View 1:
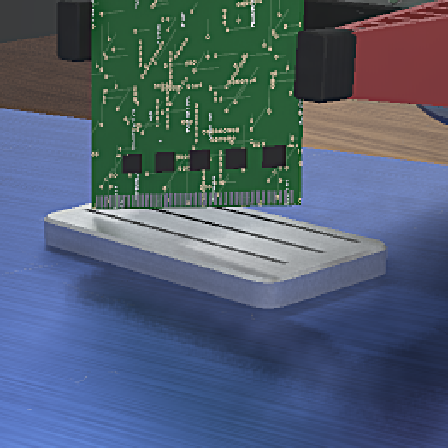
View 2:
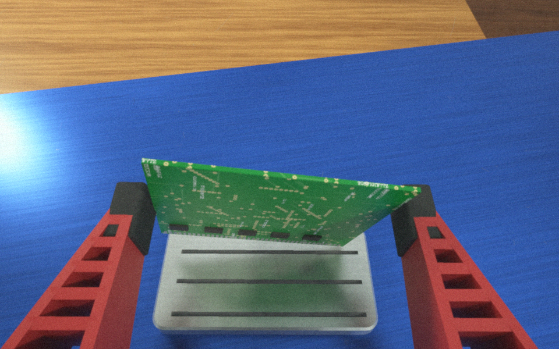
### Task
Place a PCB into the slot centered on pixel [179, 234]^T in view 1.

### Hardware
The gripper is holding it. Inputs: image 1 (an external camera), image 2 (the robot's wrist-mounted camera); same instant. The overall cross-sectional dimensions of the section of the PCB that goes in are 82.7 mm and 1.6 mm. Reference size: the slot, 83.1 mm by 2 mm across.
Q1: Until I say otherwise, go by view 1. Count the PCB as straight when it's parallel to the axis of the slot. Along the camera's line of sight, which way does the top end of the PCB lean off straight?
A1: Away from the camera

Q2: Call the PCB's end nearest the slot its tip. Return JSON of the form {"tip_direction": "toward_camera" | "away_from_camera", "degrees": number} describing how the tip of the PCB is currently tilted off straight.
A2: {"tip_direction": "toward_camera", "degrees": 16}

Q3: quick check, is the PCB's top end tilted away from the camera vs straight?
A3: yes

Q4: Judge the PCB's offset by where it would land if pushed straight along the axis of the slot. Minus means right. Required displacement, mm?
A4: 2.8 mm

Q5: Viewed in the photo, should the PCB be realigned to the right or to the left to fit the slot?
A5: Left

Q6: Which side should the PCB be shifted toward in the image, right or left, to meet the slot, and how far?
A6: Left, 2.8 mm

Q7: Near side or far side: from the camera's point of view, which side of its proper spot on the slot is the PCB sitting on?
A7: Near side

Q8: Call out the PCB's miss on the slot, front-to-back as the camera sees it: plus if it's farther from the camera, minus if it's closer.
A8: -6.2 mm
